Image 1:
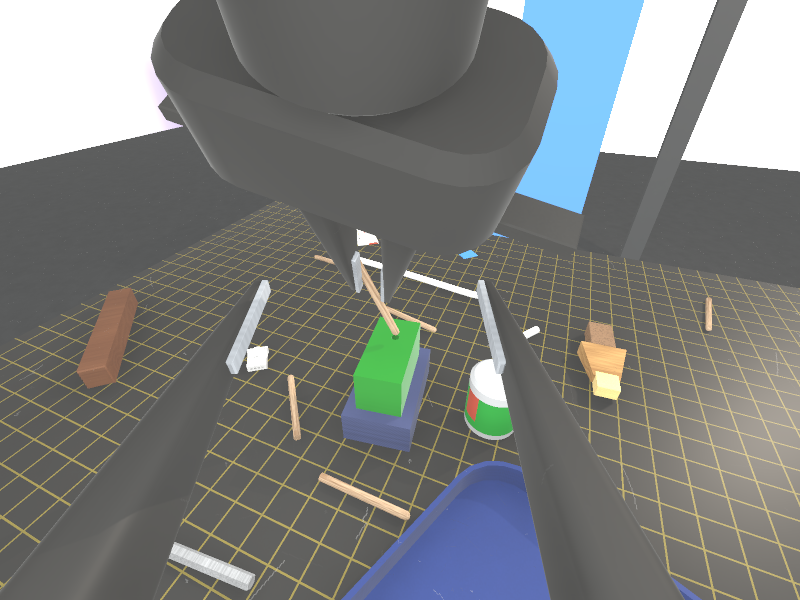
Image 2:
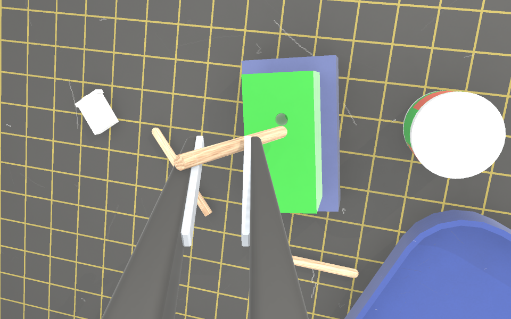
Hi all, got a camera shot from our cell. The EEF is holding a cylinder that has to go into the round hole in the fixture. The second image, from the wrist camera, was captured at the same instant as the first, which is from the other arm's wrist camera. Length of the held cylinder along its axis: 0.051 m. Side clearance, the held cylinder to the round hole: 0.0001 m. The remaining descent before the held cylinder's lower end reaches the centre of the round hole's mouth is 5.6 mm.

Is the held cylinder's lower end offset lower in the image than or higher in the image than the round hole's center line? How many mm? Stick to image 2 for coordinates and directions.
3.6 mm lower
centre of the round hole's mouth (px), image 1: (395, 337)
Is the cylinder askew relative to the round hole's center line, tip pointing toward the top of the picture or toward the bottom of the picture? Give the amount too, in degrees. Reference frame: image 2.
4.7 deg up
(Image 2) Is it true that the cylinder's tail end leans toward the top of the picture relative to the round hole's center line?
no
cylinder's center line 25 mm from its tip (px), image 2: (240, 144)
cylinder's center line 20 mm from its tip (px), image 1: (382, 308)
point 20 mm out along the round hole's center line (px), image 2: (270, 124)
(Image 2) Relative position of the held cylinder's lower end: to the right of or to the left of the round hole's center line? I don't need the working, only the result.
right
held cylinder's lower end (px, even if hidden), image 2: (284, 131)
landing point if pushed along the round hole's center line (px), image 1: (397, 341)
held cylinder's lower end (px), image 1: (397, 334)
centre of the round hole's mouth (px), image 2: (281, 119)
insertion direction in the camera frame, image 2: [0.22, -0.16, 0.96]
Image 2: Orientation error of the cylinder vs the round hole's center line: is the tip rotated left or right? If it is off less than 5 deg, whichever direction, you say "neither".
right
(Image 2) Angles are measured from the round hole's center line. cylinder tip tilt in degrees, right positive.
23.4
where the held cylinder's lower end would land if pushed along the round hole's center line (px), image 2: (286, 129)
